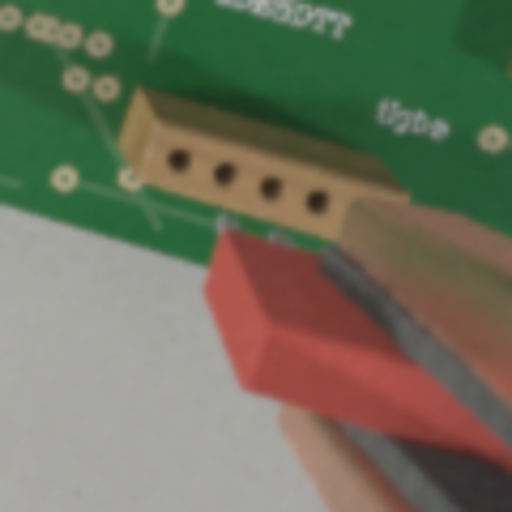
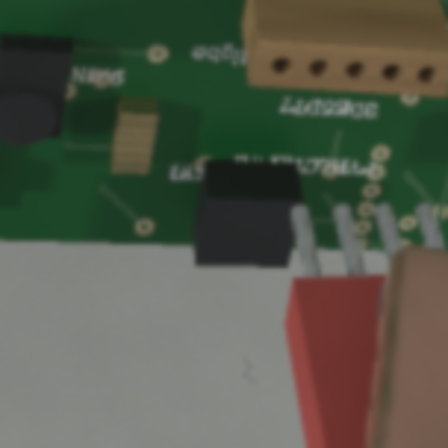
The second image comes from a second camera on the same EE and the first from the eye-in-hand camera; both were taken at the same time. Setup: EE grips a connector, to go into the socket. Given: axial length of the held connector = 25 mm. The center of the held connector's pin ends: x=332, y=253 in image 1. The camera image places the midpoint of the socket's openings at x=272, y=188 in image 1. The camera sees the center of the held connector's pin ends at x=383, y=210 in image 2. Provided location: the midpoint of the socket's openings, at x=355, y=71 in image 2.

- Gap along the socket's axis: 17.2 mm
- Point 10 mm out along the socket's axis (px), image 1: x=303, y=232
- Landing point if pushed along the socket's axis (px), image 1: x=277, y=175
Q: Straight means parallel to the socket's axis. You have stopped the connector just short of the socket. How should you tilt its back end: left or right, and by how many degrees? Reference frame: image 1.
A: Right, 2°
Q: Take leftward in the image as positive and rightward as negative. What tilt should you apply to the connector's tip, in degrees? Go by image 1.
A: 2°
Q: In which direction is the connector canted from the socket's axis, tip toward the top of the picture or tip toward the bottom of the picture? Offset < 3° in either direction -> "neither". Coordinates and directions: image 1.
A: neither
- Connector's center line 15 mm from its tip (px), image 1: x=383, y=336
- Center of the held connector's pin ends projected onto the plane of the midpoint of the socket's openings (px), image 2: x=353, y=81
